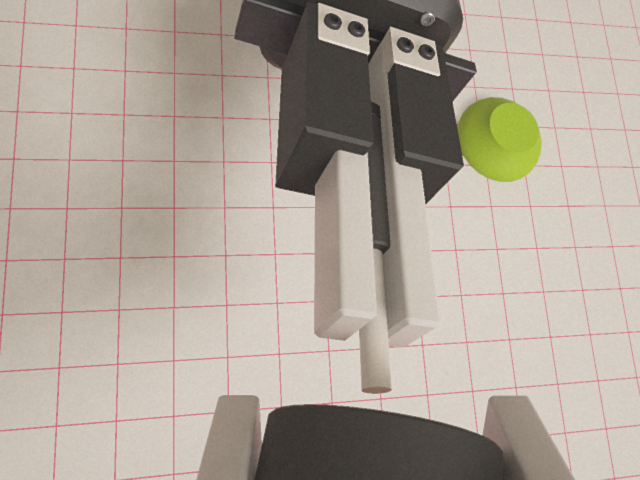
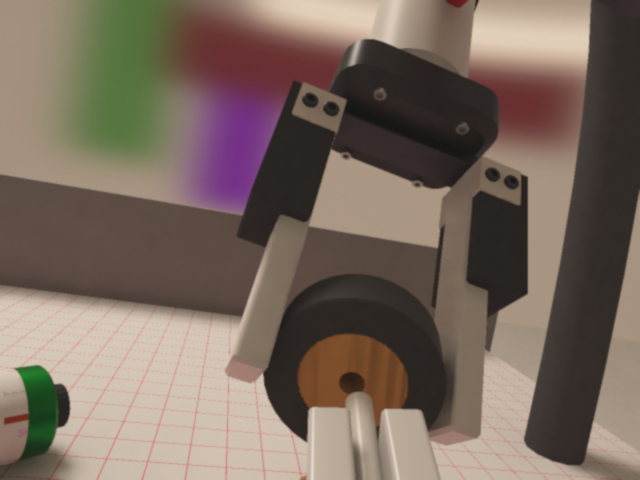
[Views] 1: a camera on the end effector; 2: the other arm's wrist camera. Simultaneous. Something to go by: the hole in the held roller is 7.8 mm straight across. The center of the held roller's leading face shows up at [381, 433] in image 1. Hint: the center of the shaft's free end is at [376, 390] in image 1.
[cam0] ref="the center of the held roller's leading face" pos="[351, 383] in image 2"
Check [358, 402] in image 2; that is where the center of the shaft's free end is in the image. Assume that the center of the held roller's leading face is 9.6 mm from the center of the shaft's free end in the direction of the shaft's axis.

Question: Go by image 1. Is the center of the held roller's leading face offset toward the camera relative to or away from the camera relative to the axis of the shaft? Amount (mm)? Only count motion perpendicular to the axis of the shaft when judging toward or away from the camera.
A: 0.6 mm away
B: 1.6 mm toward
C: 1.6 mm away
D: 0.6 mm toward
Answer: C

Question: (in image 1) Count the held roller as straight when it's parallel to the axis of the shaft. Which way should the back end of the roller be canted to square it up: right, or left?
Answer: It should be canted right.
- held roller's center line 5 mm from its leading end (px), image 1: [378, 456]
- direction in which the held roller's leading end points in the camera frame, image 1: [0.16, -0.86, 0.48]
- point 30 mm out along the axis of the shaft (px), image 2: [352, 341]
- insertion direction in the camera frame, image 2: [0.00, 0.37, -0.93]
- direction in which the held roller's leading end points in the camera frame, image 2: [-0.15, 0.30, -0.94]
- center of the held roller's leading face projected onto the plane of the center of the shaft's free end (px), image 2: [354, 406]
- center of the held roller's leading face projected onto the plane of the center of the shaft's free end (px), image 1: [378, 391]
